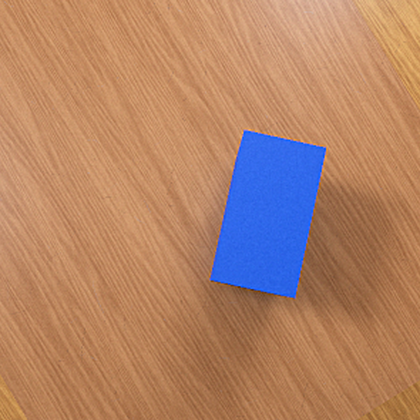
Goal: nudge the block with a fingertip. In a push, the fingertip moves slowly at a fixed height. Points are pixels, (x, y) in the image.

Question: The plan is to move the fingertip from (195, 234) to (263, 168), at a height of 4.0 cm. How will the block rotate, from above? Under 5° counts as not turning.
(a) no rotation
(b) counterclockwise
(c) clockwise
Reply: c
